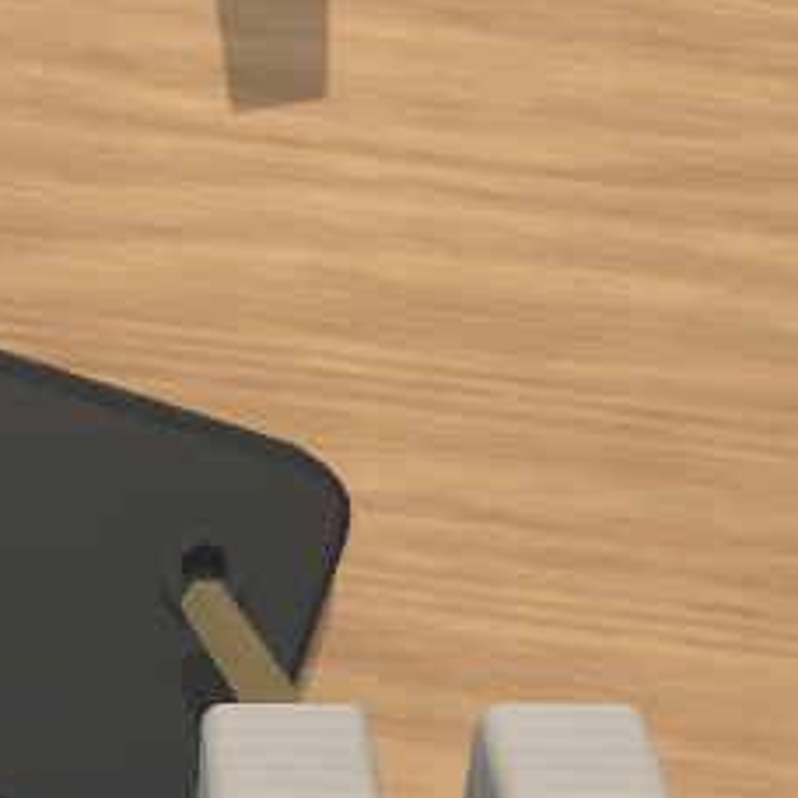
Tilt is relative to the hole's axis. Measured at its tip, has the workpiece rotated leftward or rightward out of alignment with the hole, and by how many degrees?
Leftward, 9.8°
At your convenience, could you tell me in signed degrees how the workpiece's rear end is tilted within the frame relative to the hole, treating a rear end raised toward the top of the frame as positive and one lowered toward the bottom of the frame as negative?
-11.3°
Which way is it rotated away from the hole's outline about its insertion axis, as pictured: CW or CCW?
CCW
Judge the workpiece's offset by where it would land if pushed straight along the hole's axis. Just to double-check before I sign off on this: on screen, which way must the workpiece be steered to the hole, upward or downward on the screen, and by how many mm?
Upward, 1.5 mm
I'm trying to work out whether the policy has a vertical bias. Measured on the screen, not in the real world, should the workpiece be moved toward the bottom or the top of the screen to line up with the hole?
Top
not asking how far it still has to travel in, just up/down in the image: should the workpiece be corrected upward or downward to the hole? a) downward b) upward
b
